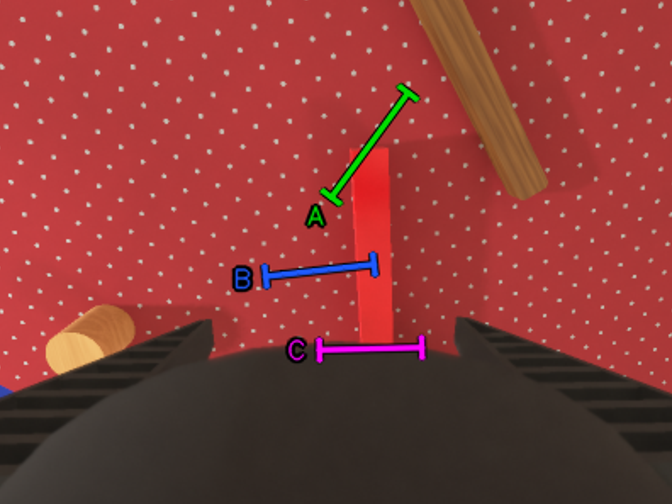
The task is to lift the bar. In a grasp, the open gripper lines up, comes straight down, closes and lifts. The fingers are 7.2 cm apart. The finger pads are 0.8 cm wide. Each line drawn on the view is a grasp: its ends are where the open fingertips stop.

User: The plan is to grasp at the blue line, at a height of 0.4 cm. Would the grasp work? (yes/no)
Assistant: no
